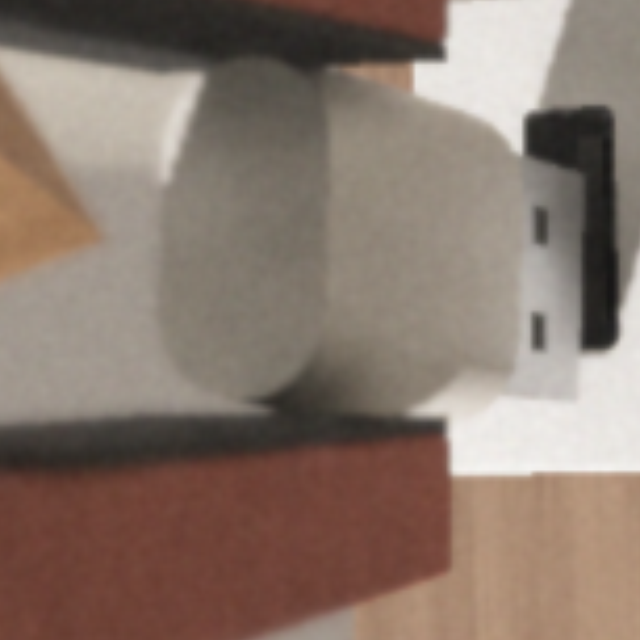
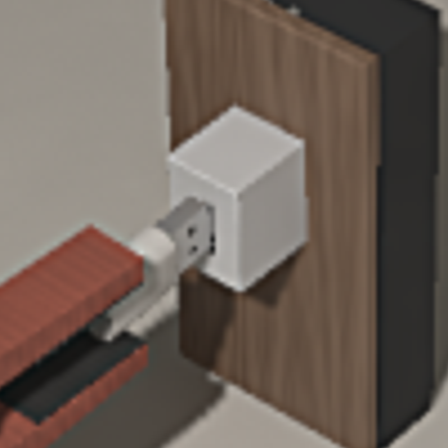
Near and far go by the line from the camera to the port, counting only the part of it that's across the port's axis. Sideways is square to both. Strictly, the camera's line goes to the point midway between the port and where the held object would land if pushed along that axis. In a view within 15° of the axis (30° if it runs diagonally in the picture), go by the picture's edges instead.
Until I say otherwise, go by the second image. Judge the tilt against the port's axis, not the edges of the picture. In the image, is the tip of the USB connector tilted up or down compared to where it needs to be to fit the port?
up
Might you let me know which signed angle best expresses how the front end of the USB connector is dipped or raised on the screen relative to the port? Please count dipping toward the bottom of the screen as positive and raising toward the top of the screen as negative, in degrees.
-3.2°
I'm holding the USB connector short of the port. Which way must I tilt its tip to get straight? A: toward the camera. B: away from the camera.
B
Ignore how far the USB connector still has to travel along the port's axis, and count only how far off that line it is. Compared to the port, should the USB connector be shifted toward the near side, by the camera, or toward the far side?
Toward the far side, 3 mm.
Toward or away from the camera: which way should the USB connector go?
Away from the camera
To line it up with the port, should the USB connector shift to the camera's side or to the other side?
the other side
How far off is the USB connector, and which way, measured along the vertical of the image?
1 mm toward the top
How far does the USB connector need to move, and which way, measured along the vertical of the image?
1 mm toward the bottom
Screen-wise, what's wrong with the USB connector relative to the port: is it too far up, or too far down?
It's too far up on the screen.
